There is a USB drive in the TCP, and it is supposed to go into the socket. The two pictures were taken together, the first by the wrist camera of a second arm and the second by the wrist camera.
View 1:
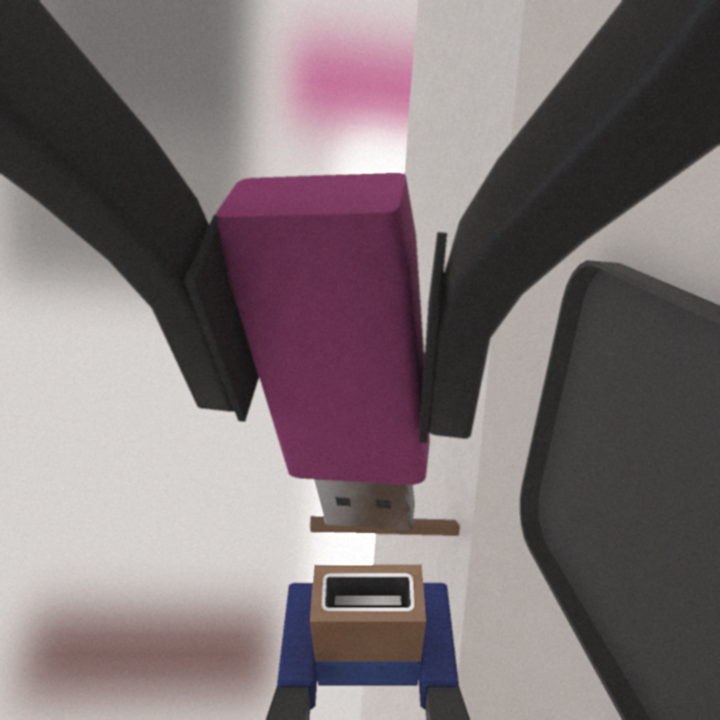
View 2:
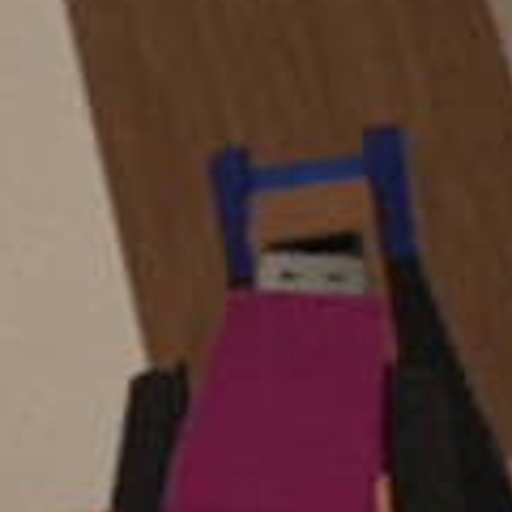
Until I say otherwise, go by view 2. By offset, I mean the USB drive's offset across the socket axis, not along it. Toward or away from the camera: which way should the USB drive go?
Away from the camera
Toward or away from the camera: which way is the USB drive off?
Toward the camera
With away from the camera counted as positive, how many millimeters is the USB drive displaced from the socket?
-4.2 mm
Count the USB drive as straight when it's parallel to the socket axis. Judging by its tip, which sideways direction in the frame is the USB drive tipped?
Right
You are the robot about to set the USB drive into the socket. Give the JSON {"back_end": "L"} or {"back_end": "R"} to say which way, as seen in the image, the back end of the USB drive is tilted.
{"back_end": "L"}
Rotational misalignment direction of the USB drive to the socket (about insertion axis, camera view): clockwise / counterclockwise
clockwise
